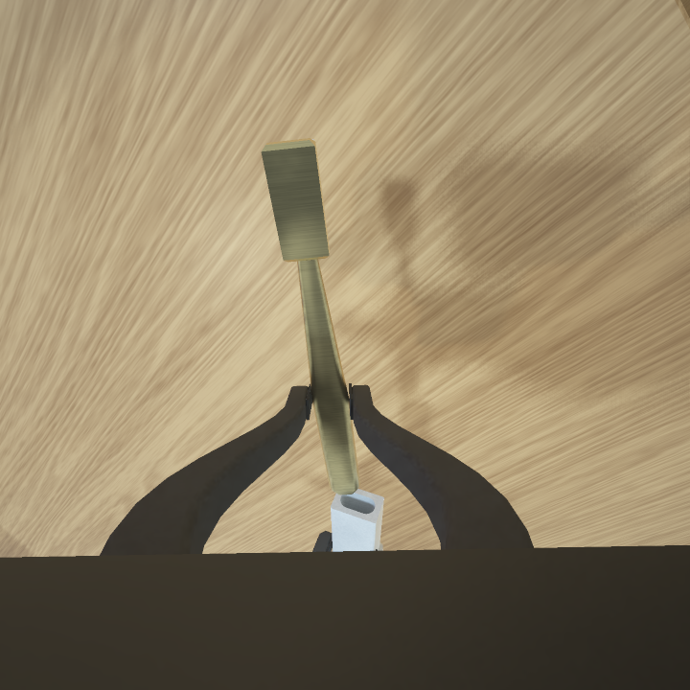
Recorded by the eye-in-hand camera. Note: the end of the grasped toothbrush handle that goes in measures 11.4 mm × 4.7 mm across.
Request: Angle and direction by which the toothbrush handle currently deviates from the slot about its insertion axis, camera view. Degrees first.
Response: 22° counterclockwise
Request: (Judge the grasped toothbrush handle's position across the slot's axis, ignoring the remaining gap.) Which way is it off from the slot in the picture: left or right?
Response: Left
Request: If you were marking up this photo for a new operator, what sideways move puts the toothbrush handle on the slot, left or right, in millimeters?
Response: Right, 4.5 mm
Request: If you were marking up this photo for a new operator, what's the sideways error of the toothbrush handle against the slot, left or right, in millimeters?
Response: Left, 4.5 mm
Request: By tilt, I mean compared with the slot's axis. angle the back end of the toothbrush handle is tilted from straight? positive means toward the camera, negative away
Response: -2°
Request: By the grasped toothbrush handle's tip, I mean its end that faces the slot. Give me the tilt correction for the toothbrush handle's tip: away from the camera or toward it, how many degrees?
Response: Away from the camera, 2°
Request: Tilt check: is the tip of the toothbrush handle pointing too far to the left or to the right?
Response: right
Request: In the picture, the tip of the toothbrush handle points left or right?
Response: right
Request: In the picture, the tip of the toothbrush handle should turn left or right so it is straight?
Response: left
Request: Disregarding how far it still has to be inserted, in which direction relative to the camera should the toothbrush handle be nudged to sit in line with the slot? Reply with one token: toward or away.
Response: toward
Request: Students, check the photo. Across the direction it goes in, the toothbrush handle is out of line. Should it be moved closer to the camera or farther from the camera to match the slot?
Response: Closer
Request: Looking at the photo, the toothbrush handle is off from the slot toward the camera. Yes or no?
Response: No
